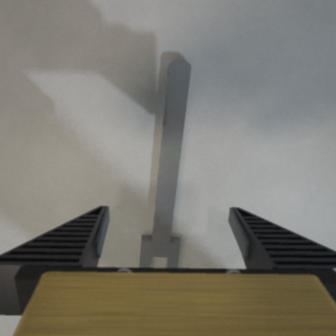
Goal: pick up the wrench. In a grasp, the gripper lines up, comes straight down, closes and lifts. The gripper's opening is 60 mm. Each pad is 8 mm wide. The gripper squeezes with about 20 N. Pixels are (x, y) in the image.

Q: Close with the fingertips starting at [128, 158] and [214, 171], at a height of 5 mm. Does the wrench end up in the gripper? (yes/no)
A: yes
